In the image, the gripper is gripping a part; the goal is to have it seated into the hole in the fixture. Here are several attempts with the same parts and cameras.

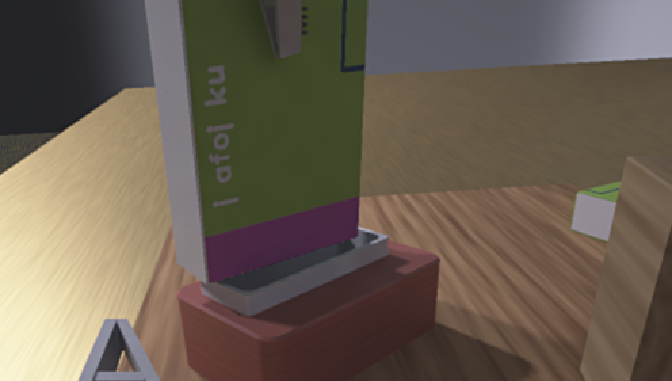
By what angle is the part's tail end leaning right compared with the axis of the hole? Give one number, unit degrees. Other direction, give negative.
2

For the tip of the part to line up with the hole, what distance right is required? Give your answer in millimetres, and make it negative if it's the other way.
9

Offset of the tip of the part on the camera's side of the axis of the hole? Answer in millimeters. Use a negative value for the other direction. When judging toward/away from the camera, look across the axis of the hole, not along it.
0

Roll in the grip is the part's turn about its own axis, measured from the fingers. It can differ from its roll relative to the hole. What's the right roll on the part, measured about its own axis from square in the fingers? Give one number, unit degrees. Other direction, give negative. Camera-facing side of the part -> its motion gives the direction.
11
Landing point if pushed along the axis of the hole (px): x=273, y=254

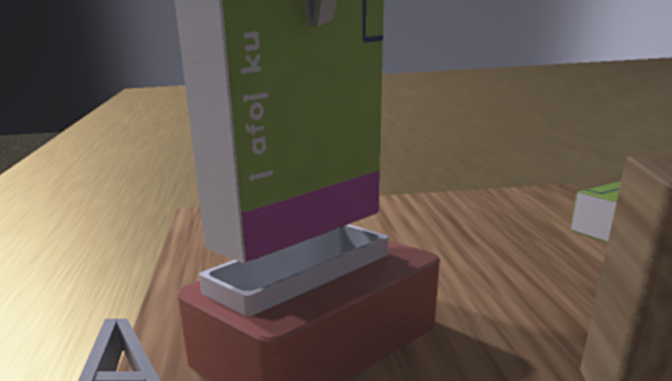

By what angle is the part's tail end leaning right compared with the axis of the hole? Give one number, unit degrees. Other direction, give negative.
0

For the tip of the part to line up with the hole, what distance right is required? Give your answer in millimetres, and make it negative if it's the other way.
0

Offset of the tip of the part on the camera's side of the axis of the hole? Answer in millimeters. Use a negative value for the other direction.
0
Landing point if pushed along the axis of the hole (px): x=299, y=253

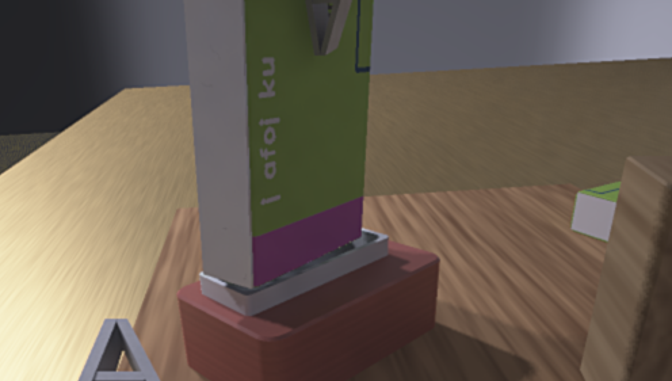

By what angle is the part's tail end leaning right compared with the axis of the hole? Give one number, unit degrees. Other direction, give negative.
3

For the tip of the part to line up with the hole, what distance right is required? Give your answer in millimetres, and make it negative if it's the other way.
3

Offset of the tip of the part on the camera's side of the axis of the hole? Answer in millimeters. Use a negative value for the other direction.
4

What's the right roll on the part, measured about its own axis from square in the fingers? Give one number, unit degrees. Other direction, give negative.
0
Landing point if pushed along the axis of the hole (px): x=290, y=259

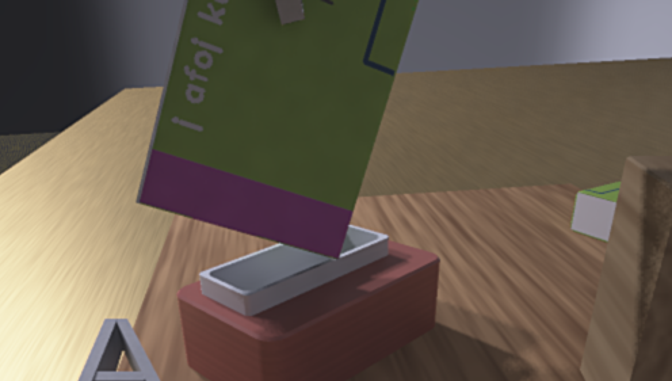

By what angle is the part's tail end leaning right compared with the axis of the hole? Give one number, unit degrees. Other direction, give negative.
20

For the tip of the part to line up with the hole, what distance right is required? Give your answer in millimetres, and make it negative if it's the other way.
19

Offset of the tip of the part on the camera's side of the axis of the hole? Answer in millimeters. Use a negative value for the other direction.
14
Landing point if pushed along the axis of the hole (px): x=242, y=274

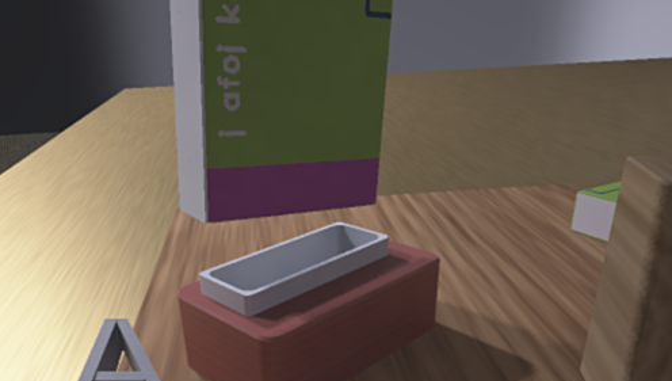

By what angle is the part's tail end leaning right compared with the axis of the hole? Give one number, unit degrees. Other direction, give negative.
4

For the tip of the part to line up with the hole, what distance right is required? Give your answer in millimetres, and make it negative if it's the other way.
4

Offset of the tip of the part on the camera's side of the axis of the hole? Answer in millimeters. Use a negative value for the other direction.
4
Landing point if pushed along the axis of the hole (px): x=285, y=259

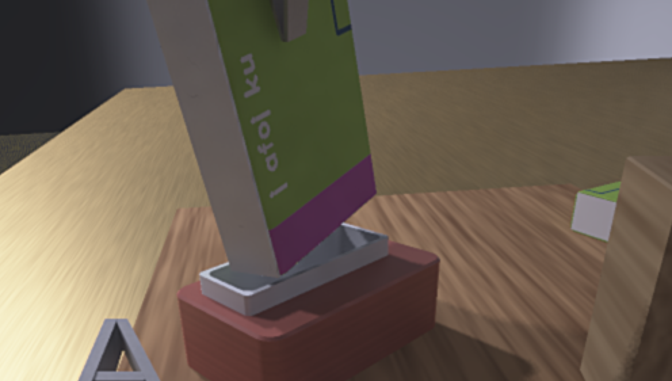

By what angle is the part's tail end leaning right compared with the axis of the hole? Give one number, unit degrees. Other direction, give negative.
-10

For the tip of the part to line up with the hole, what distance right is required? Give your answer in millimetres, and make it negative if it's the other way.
-4

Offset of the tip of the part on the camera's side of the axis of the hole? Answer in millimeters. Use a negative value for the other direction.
-3

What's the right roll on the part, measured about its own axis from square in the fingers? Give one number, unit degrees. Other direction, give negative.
22
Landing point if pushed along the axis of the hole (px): x=310, y=250

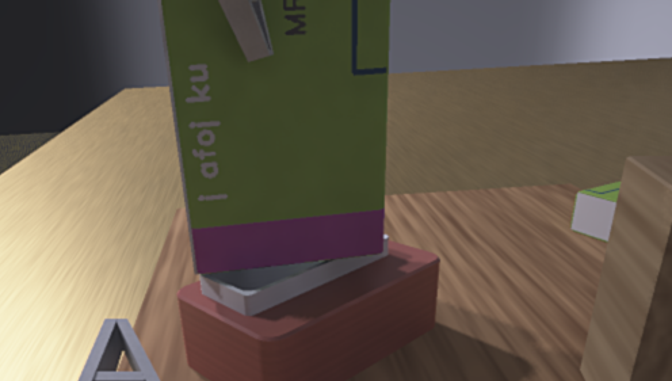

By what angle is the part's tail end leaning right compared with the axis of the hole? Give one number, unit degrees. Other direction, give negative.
0

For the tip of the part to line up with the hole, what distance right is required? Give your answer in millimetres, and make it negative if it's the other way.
4

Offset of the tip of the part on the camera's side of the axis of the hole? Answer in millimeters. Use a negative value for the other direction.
3

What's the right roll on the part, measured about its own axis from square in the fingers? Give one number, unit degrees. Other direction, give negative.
24
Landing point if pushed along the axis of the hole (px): x=287, y=258
